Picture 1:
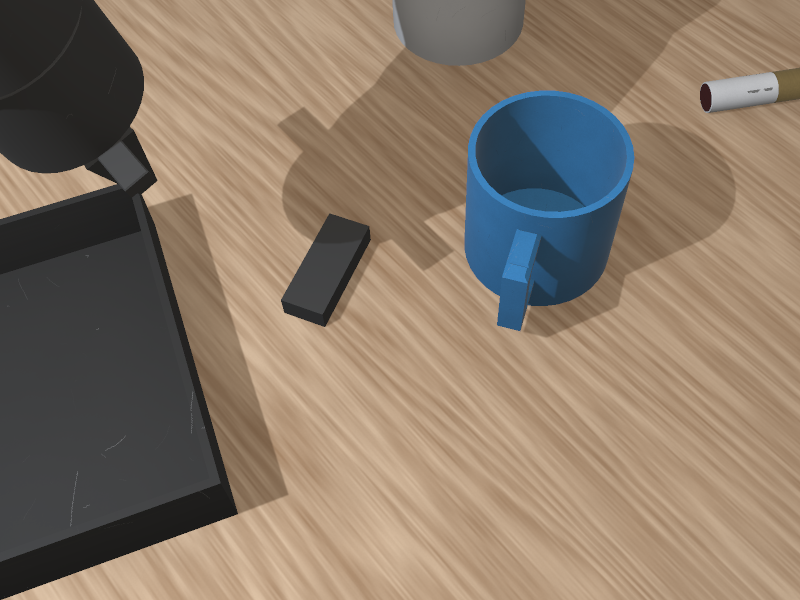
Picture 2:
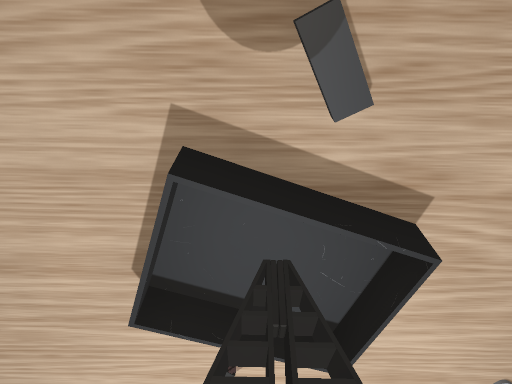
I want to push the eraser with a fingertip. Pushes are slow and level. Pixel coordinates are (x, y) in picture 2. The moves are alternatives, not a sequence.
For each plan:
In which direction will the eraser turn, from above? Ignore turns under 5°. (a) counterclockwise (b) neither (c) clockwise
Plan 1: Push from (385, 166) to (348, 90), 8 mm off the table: b
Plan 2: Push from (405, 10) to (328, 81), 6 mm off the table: c
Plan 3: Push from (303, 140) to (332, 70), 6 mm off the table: a
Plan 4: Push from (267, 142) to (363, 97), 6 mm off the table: a
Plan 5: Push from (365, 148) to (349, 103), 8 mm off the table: b
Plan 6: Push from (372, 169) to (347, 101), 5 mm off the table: b
